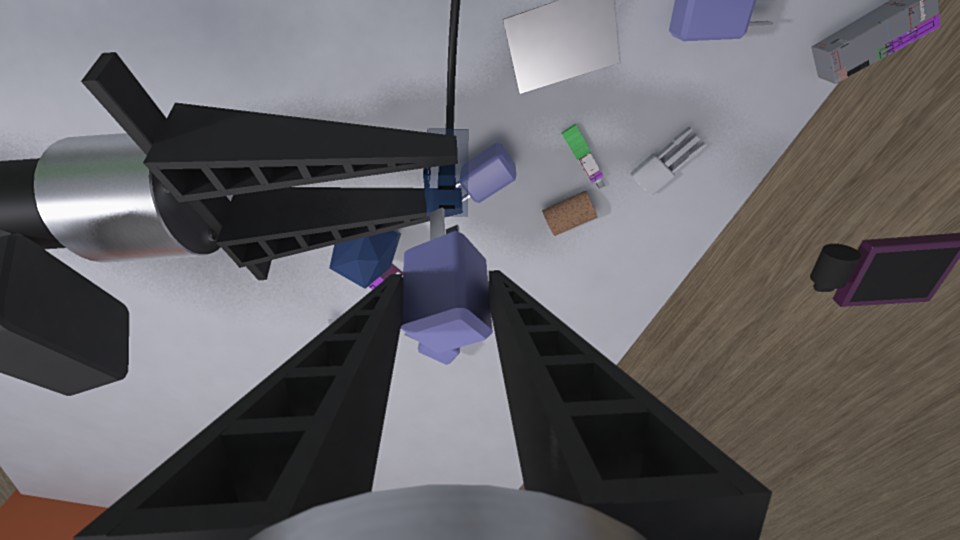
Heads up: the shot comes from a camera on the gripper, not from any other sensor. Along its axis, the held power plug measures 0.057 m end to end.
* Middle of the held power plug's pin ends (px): [444, 219]
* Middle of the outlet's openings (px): [446, 197]
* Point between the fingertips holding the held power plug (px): [446, 287]
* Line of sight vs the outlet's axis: 47°
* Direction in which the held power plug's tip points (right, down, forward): [-0.06, -0.83, 0.55]
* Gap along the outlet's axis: 15.0 mm
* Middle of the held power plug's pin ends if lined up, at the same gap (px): [445, 222]
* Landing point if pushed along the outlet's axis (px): [446, 193]
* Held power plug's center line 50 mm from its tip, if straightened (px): [439, 321]

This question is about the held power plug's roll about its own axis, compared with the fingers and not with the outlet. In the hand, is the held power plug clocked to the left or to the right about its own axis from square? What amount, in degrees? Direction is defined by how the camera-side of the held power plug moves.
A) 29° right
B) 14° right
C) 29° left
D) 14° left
C

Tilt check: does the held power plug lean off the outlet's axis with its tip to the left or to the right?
Left

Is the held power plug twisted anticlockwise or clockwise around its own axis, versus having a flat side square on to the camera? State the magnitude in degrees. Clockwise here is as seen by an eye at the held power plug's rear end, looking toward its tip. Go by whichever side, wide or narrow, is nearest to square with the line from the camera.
Anticlockwise, 30°

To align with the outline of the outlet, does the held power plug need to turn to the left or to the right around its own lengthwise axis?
Right

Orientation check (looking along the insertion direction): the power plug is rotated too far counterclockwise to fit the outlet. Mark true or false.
True

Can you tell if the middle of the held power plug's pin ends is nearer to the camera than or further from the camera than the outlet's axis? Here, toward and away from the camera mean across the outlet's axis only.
Nearer

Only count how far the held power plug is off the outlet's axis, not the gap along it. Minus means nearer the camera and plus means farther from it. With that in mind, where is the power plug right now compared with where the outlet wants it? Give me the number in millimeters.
-2.5 mm
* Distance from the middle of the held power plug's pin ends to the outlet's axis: 2.6 mm
